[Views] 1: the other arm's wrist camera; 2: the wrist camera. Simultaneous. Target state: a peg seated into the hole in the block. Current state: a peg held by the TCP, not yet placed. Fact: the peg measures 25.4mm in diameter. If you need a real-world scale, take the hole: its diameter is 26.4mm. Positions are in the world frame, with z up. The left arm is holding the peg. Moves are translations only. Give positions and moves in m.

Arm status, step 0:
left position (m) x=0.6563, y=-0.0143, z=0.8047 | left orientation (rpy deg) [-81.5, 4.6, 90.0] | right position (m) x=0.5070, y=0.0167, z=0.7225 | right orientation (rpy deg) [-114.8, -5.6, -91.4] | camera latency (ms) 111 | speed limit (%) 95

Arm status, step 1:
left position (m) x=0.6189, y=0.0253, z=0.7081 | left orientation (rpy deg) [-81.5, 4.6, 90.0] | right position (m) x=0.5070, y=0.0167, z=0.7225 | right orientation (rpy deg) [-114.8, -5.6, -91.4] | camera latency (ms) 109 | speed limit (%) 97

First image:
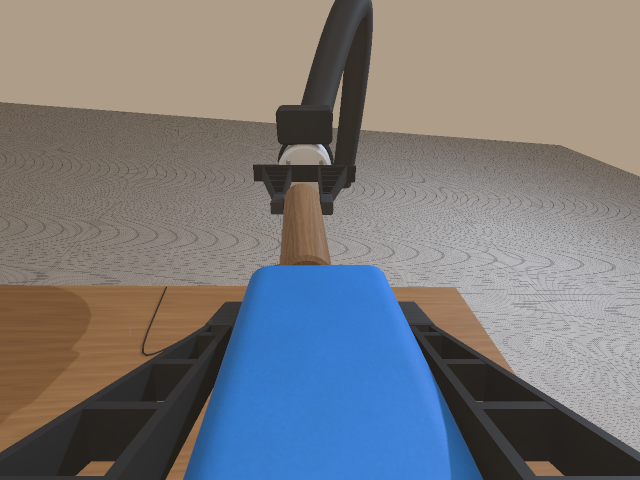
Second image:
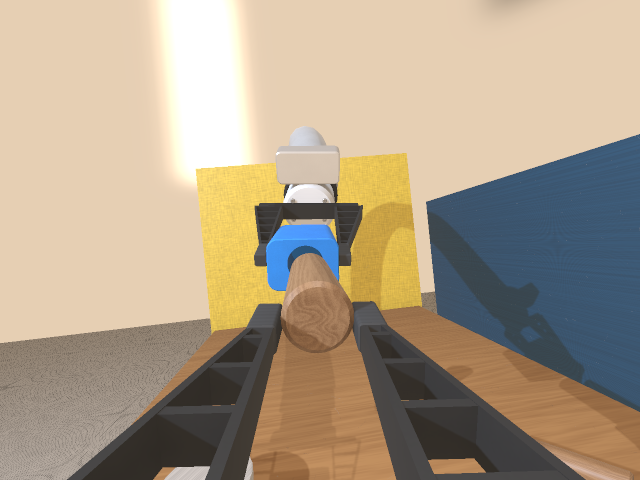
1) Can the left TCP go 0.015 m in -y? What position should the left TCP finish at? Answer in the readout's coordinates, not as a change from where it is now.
x=0.6189, y=0.0103, z=0.7081

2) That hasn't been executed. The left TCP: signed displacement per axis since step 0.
x=-0.0374, y=0.0396, z=-0.0966
